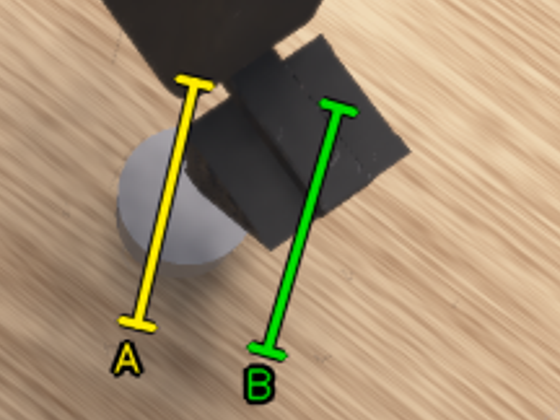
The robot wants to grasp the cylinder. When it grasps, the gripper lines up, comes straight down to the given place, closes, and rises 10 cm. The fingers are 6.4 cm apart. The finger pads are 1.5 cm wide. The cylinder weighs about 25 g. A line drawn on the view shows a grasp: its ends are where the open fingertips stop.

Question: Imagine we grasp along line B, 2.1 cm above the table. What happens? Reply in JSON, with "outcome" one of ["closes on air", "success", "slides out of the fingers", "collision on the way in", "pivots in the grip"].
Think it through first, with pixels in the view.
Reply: Open fingertips: (267, 351) and (338, 107)
Way in: clear.
Between the pads: nothing. They close 0.5 cm to the side of it.
Answer: {"outcome": "closes on air"}
